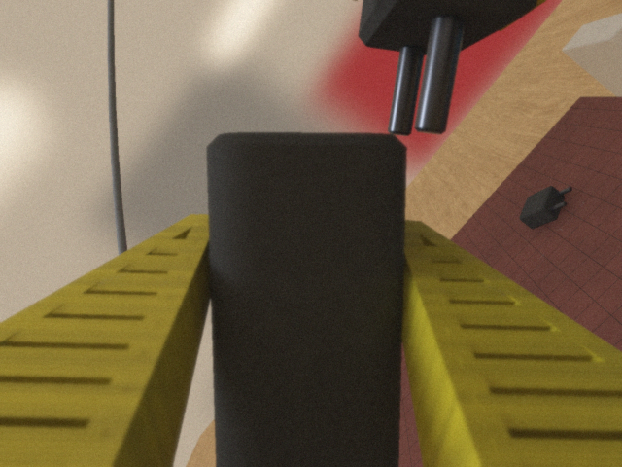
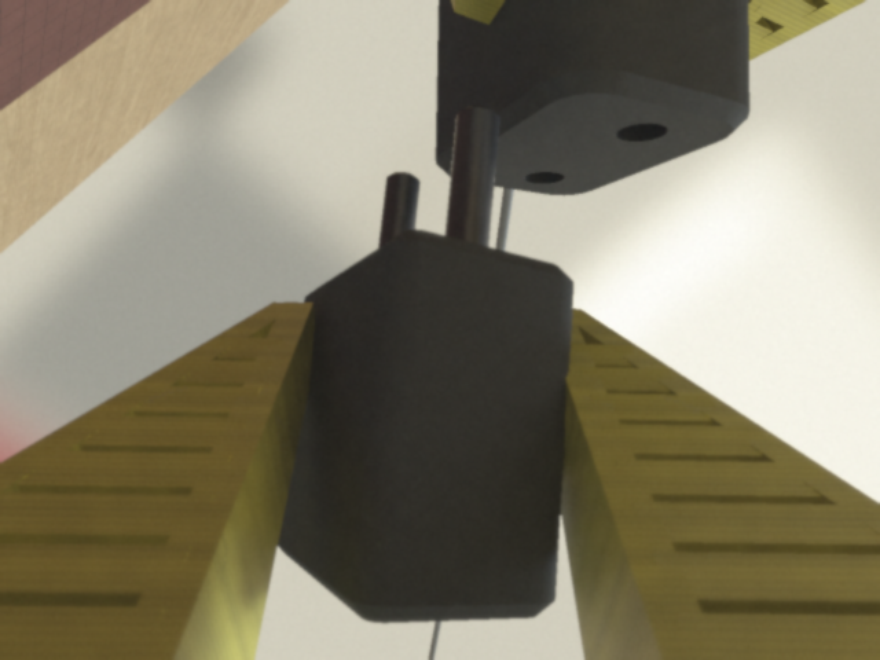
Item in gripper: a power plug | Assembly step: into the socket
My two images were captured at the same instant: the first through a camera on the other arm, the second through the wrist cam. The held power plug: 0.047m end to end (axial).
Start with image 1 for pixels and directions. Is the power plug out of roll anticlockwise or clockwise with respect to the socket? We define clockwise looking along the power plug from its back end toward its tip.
Clockwise

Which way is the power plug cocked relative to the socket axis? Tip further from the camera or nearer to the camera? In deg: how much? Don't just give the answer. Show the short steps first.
Tip at [412, 134]
10 mm back along its center line: [422, 69]
If it were straight, that would be at [413, 70]
The difference has a component of 1.0 px nearer to the camera
At about 1.74 px/mm, that's 1.0 / 1.74 = 0.6 mm
Its back end leans asin(0.6 / 10) = 3° that way, so its tip points further from the camera
Answer: 3° further

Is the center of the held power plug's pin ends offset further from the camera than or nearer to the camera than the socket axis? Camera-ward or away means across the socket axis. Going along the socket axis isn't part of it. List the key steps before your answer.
Image 1: tip at [412, 134], socket at [291, 142]
Image 2: tip at [436, 149], socket at [587, 157]
Let g be the gap along the axis, d the offset away from image 1's camera, and s the offset to the right in image 1
s ≈ 19.1 mm
In image 1 it looks 1.4 mm out along the axis: 1.0 g - 0.07 d + 0.01 s = 1.4
In image 2 it looks -16.7 mm across the axis (right is positive): -0.73 d - 0.69 s = -16.7
Solving: g = 1.5 mm, d = 4.8 mm
Answer: Further

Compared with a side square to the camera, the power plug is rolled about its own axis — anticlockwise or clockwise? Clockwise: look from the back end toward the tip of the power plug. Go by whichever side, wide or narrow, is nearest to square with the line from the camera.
Anticlockwise

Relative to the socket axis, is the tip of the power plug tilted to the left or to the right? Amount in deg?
8° left

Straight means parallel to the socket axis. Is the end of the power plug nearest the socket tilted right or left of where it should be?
left

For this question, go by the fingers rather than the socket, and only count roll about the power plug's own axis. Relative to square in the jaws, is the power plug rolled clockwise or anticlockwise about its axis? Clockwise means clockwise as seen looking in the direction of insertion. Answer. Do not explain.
Clockwise
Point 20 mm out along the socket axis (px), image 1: [290, 6]
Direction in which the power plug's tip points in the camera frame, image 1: [-0.12, 0.97, 0.19]
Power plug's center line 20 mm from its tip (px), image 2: [419, 321]
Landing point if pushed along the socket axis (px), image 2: [437, 136]
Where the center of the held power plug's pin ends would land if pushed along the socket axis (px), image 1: [411, 143]

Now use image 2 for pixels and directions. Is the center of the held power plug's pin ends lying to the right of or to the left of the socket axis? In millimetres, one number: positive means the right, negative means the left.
-17.8

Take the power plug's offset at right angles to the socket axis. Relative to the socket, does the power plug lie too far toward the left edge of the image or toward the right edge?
It lies too far toward the left edge.
